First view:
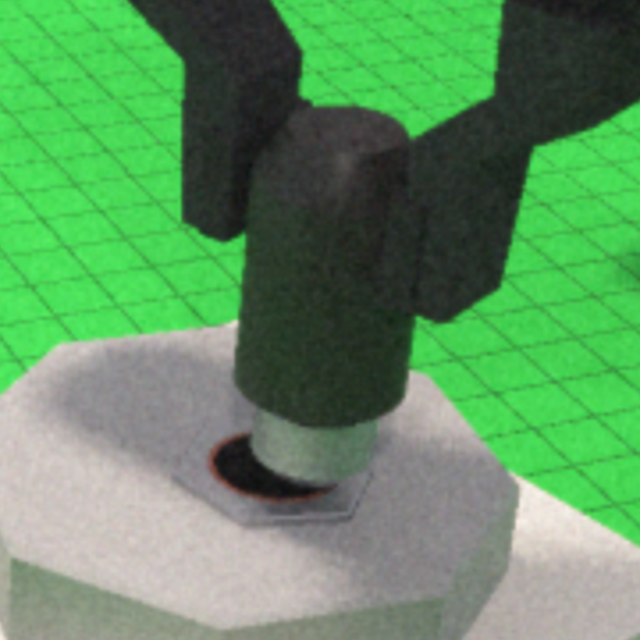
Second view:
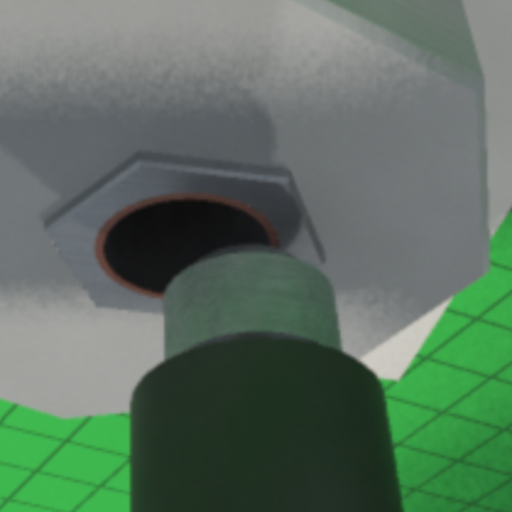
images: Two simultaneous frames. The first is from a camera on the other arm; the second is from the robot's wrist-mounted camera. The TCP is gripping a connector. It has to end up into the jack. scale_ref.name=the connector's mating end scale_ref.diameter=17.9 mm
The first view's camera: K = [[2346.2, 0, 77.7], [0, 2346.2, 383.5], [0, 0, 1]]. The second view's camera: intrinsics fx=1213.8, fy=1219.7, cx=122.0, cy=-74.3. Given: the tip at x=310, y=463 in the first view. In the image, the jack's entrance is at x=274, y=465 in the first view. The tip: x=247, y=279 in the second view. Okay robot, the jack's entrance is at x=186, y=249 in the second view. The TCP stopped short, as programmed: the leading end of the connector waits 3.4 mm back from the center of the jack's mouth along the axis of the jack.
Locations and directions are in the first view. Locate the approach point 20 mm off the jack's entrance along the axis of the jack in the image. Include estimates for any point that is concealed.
x=286, y=348
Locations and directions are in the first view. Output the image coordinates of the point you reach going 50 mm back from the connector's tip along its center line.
x=345, y=150
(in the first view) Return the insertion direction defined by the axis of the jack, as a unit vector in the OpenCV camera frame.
[-0.04, 0.86, 0.51]
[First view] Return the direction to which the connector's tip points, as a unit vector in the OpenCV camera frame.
[-0.04, 0.86, 0.51]
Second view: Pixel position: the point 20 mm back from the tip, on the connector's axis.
x=261, y=466
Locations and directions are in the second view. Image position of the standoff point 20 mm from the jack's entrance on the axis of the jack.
x=193, y=429
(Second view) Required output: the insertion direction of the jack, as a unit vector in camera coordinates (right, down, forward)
[0.01, -0.66, 0.75]
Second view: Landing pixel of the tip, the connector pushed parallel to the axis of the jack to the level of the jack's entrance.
x=244, y=251
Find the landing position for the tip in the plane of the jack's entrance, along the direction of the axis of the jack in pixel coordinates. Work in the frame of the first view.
x=308, y=482
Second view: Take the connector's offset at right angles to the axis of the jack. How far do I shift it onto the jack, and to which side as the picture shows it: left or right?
6.3 mm to the left
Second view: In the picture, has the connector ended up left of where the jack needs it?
No
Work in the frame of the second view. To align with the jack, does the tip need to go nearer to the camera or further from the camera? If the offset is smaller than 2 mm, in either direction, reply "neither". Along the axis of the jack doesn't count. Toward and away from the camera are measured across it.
neither
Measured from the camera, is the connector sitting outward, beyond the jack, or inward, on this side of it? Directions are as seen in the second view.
Outward
